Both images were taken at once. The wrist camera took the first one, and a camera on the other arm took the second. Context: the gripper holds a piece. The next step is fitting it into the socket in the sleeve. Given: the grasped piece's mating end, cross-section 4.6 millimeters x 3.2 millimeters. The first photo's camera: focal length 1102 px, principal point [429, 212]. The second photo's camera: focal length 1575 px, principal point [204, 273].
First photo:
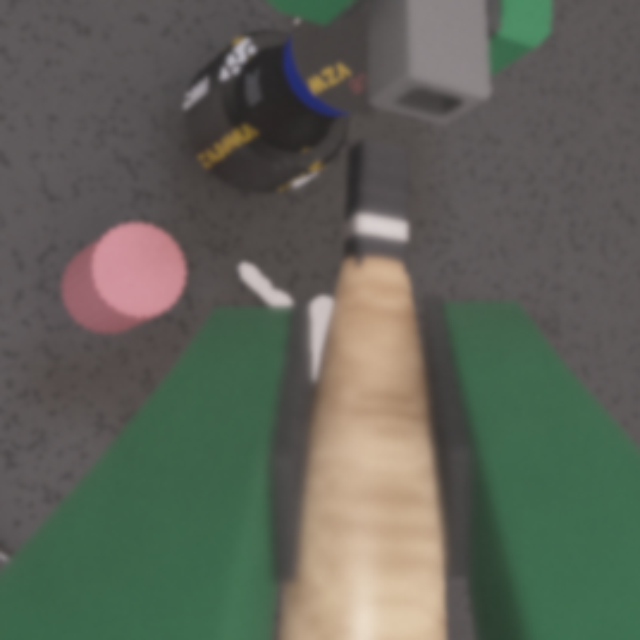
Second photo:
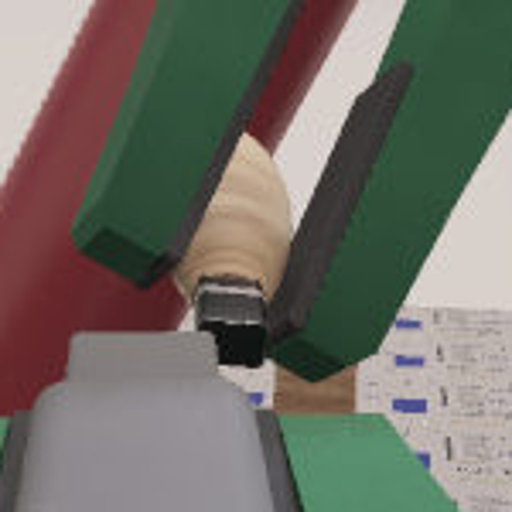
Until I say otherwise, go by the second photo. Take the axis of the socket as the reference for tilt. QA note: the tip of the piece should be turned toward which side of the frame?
Right
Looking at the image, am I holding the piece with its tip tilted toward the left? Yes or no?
Yes
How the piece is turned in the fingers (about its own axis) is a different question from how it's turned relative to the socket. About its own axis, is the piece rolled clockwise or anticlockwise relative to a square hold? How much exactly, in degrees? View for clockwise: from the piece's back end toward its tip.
Clockwise, 26°
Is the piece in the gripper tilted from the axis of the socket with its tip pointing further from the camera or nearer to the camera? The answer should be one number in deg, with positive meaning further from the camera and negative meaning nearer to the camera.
-1
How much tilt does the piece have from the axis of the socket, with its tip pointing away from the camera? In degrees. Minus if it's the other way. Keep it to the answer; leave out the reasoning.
-1
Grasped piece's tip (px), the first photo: [378, 149]
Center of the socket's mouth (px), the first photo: [429, 102]
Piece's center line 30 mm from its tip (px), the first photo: [367, 519]
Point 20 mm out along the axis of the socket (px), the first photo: [435, 320]
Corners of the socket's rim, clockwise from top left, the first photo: [392, 103], [416, 87], [466, 101], [441, 116]
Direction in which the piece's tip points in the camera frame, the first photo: [0.01, -0.94, 0.35]
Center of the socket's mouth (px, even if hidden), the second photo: [143, 386]
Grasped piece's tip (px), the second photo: [231, 344]
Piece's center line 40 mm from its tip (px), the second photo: [221, 207]
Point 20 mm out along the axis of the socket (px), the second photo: [142, 292]
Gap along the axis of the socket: 6.1 mm
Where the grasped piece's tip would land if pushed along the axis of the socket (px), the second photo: [237, 376]
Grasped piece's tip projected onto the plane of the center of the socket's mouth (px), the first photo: [377, 84]
